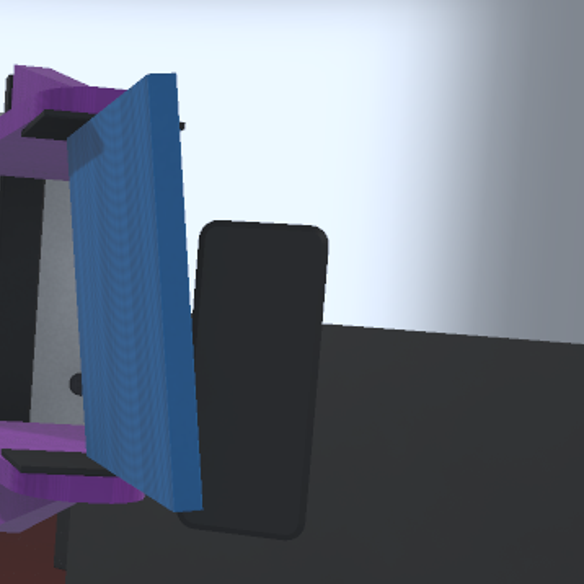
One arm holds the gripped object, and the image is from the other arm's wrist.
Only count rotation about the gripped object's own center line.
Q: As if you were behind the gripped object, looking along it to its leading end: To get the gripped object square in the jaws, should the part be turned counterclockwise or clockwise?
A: counterclockwise

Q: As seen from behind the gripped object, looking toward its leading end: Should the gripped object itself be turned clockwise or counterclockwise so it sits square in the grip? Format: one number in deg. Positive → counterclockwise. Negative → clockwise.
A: 7

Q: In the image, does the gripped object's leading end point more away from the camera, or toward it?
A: toward

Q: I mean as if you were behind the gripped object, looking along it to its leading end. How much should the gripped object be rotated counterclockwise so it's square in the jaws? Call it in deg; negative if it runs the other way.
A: 7
